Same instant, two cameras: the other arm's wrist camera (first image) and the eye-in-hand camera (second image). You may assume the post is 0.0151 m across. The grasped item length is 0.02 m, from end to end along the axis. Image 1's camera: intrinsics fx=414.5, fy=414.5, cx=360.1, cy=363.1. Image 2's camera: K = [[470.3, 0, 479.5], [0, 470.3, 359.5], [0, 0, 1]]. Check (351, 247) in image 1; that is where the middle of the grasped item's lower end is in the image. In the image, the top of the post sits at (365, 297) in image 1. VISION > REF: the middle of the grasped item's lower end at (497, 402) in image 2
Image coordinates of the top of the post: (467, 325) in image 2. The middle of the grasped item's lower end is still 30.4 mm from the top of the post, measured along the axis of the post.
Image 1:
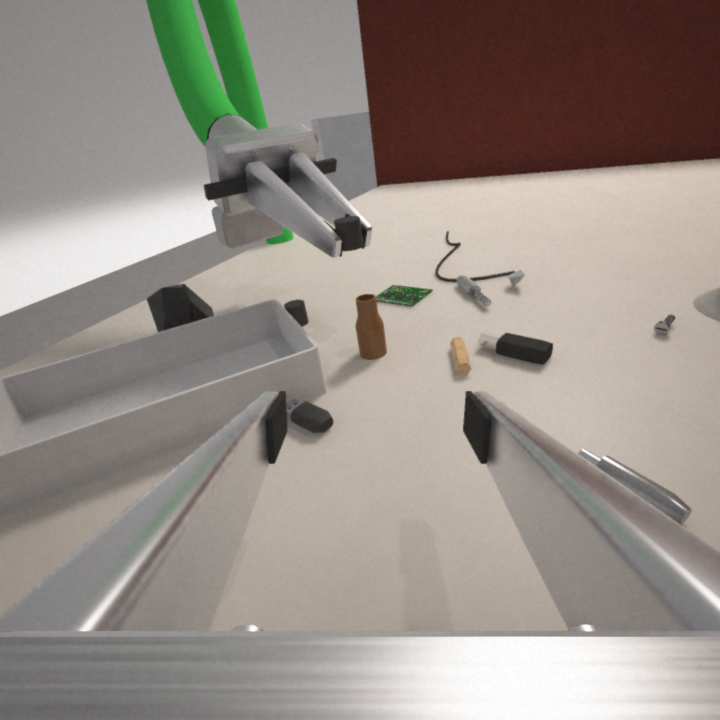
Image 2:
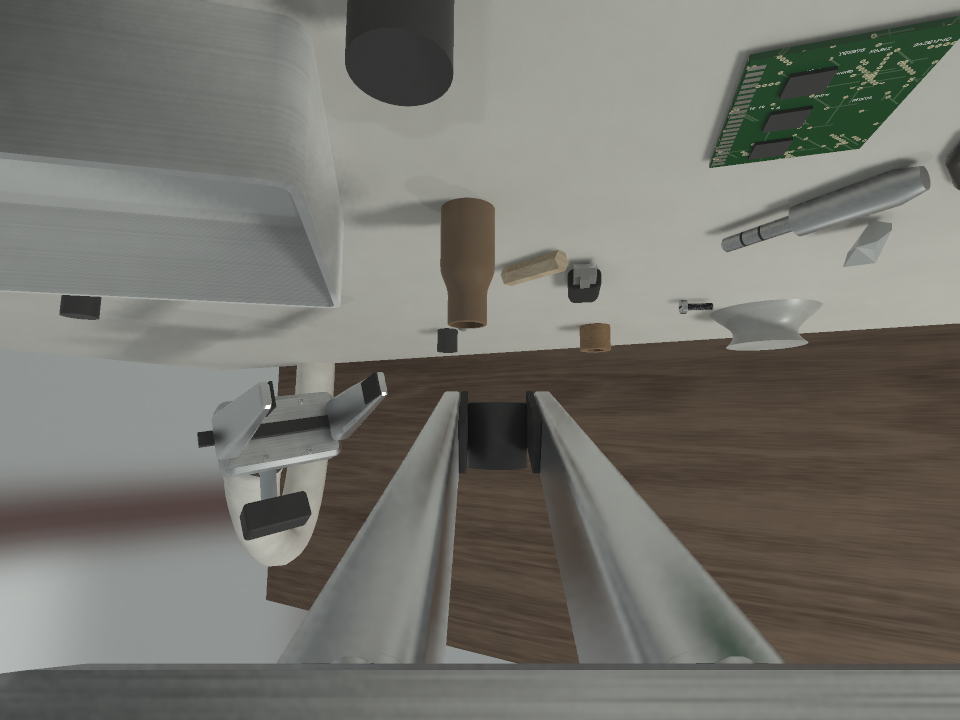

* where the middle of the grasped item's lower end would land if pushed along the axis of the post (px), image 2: (497, 310)
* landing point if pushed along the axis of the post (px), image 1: (356, 286)
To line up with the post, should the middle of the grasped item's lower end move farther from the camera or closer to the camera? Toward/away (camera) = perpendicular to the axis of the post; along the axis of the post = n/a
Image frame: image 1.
closer
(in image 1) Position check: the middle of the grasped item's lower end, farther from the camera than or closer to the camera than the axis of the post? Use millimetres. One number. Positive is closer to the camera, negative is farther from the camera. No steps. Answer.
-26.1
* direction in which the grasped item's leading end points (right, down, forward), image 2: [0.00, -0.99, 0.12]
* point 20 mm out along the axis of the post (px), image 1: (361, 270)
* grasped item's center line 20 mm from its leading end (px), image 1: (346, 219)
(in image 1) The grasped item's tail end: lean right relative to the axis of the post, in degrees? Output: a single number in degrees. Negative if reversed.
0.0
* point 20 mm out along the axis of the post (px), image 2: (466, 377)
